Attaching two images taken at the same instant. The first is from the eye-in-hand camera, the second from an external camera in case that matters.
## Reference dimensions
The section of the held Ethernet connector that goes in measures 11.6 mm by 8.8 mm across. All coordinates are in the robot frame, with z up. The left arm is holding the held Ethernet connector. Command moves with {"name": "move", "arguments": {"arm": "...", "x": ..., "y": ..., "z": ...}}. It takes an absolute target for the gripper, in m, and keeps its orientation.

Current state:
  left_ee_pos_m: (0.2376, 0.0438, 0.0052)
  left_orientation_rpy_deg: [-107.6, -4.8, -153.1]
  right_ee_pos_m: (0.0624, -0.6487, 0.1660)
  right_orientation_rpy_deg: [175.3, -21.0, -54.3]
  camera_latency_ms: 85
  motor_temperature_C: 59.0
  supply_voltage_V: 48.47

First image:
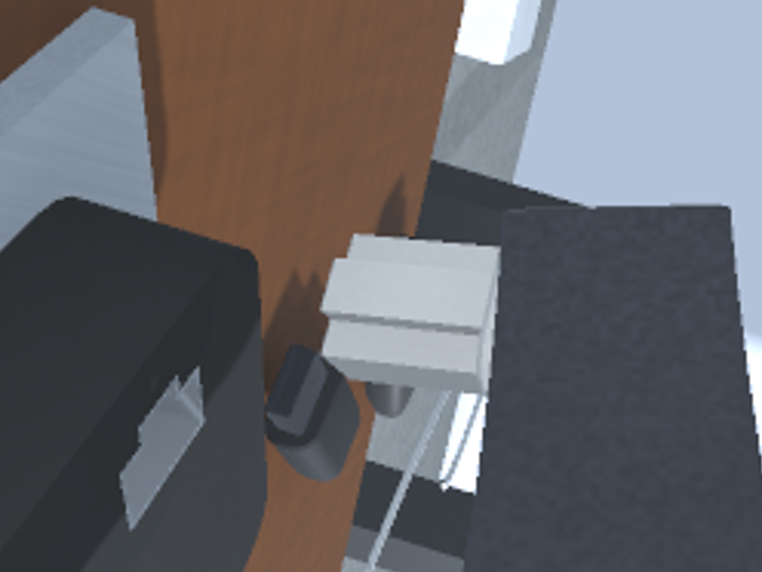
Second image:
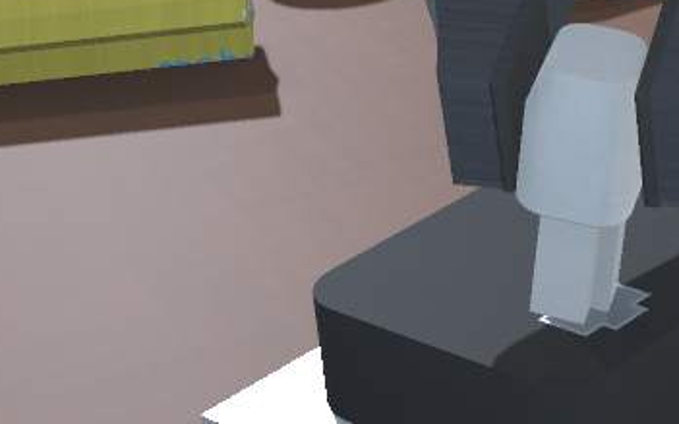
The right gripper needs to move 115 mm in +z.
{"name": "move", "arguments": {"arm": "right", "x": 0.0624, "y": -0.6487, "z": 0.2810}}
